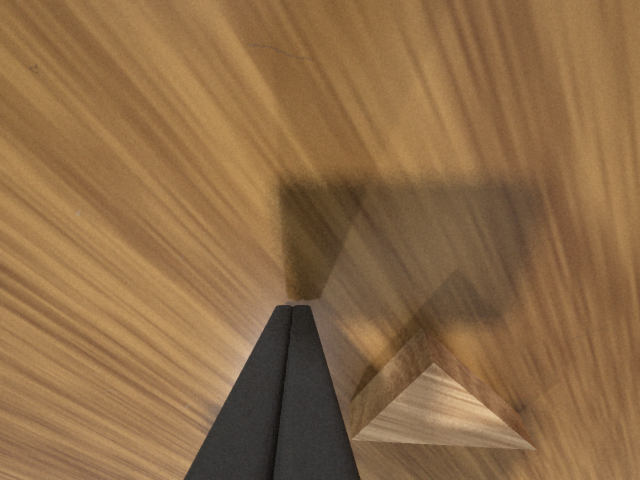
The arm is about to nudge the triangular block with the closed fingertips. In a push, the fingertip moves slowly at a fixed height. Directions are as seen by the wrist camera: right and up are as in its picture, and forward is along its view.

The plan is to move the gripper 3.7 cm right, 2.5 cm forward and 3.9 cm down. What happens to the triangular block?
It slides, and turns counterclockwise by about 30° (seen from above).

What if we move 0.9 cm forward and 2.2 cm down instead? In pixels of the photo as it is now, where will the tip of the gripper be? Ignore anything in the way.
(297, 386)
